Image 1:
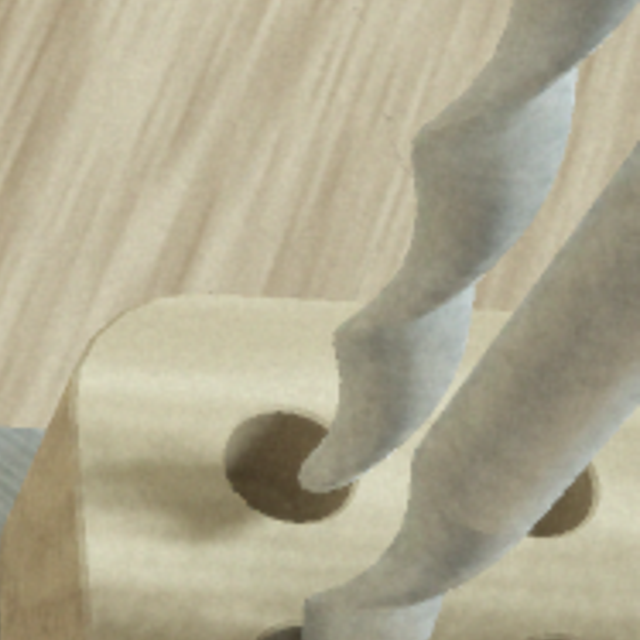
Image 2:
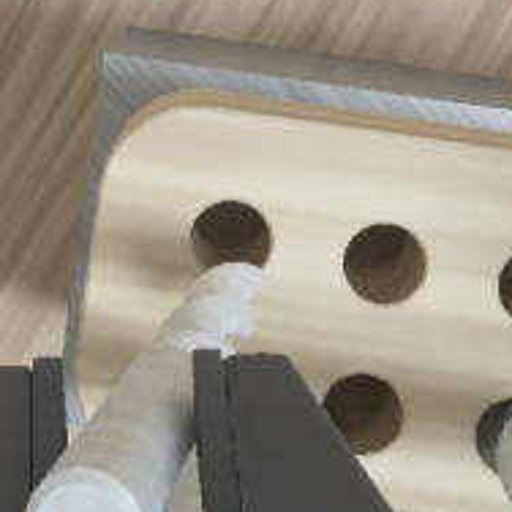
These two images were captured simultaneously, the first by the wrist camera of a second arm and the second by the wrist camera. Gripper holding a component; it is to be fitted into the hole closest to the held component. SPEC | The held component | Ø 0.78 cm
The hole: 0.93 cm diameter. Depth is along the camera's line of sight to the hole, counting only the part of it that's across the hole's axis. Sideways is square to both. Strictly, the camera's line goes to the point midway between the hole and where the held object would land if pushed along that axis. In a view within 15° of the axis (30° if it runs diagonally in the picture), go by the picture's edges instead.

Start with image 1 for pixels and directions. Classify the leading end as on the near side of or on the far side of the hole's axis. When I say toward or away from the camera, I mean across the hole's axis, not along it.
near side

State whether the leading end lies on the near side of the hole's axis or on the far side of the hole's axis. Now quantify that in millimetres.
2.8 mm to the near side

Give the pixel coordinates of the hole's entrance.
[289, 463]

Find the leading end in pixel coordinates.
[345, 457]

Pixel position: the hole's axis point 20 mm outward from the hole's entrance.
[389, 307]

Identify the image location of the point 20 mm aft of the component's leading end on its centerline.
[422, 291]

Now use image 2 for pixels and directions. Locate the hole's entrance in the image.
[230, 241]

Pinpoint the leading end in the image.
[233, 289]

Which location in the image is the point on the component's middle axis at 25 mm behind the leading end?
[206, 331]

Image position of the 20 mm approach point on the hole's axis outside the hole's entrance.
[231, 271]

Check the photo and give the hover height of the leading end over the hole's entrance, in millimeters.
7.8

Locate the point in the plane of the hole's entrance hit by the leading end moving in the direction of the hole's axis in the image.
[233, 276]

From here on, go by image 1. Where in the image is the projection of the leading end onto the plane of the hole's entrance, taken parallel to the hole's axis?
[308, 513]
